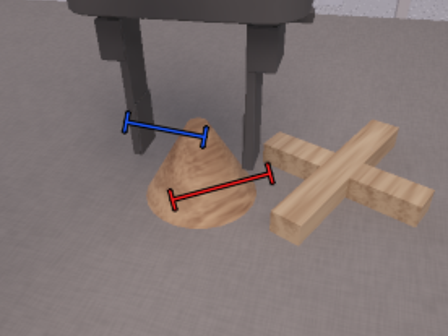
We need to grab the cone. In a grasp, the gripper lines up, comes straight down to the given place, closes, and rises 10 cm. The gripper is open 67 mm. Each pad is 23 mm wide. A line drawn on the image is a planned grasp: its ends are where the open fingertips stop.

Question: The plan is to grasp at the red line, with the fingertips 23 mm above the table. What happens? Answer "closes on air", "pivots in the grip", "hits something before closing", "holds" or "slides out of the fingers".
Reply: slides out of the fingers
